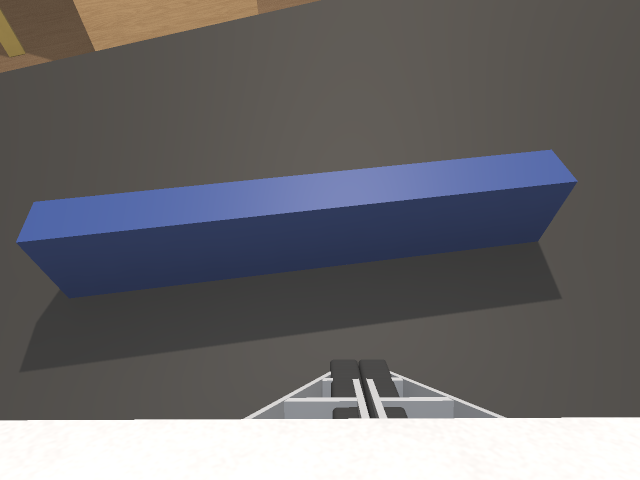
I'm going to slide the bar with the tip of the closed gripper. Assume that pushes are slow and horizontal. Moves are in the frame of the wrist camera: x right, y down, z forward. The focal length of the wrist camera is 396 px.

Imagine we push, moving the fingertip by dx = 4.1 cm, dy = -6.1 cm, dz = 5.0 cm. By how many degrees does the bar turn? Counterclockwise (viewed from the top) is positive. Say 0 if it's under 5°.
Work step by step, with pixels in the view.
The push goes from (357, 380) to (447, 187).
In the view, it goes mostly up.
The center of mass is at (311, 223). Projected to the push's height, it's at (312, 233).
The push's line passes right of the center of mass.
Pushing up, right of the center of mass, turns it counterclockwise.
Answer: 16

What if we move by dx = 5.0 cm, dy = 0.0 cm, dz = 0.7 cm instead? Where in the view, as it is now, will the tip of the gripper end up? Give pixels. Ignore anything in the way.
(524, 371)

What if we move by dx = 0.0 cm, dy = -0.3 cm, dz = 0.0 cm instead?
(357, 368)

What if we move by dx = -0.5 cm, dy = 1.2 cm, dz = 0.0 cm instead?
(341, 422)
